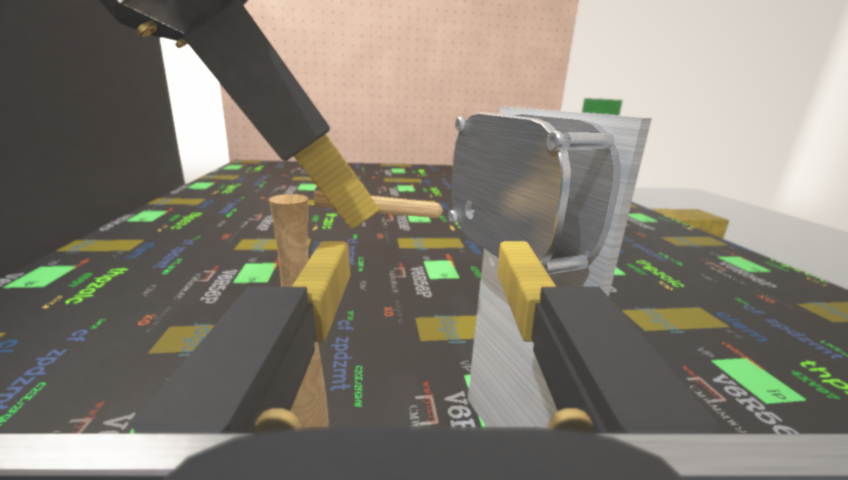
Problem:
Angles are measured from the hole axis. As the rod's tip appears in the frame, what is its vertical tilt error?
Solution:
Tip tilted down
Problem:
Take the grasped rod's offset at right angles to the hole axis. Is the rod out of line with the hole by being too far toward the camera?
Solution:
Yes
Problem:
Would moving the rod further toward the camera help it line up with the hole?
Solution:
No
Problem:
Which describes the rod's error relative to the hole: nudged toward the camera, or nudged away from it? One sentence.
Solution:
It's nudged toward the camera.
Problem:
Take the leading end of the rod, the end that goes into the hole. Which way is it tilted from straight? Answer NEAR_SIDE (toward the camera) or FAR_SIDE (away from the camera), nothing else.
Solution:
NEAR_SIDE
